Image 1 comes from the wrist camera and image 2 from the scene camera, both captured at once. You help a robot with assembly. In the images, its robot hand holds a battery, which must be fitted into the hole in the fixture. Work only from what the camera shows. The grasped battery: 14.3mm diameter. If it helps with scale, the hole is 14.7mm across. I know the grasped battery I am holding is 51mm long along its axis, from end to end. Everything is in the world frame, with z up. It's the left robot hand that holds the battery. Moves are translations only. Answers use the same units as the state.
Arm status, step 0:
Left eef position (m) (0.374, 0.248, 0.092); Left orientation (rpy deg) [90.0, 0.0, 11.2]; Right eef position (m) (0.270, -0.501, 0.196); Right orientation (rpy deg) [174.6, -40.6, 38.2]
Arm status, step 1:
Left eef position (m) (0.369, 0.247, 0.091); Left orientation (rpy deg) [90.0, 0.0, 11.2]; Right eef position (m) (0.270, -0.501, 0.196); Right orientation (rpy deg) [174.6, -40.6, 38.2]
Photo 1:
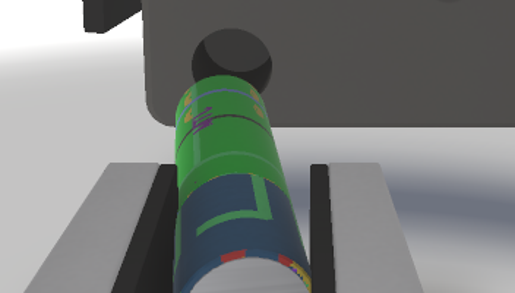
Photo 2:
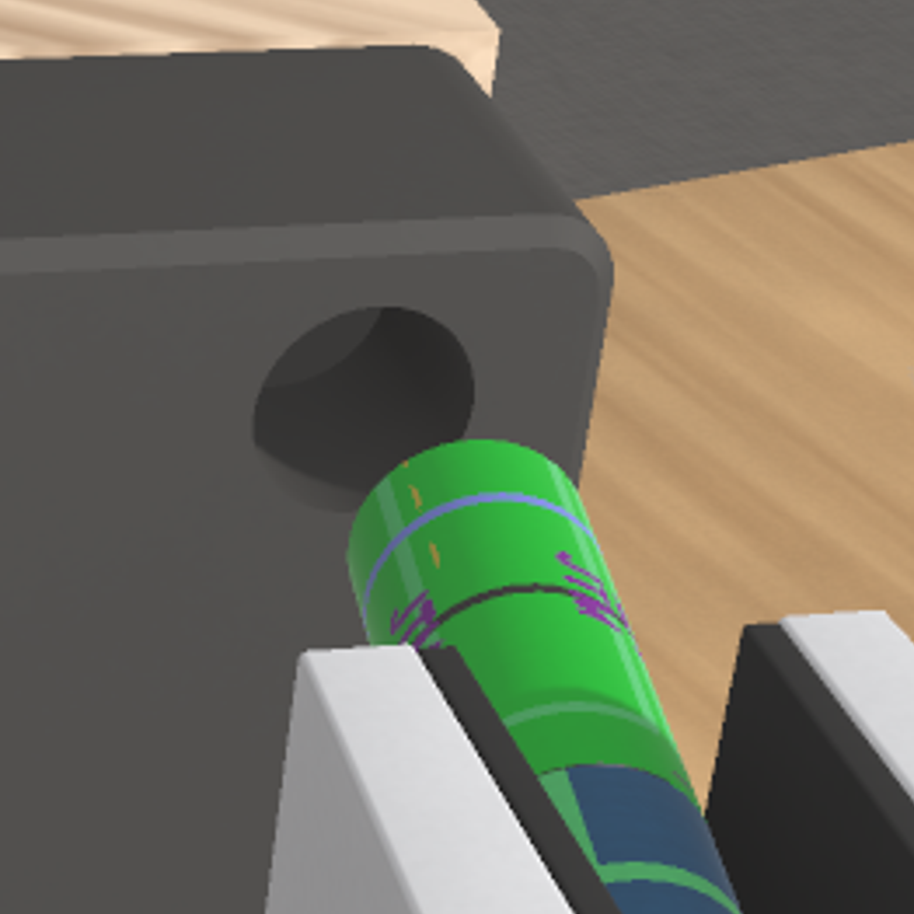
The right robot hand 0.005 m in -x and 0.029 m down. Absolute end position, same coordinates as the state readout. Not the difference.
(0.265, -0.501, 0.167)
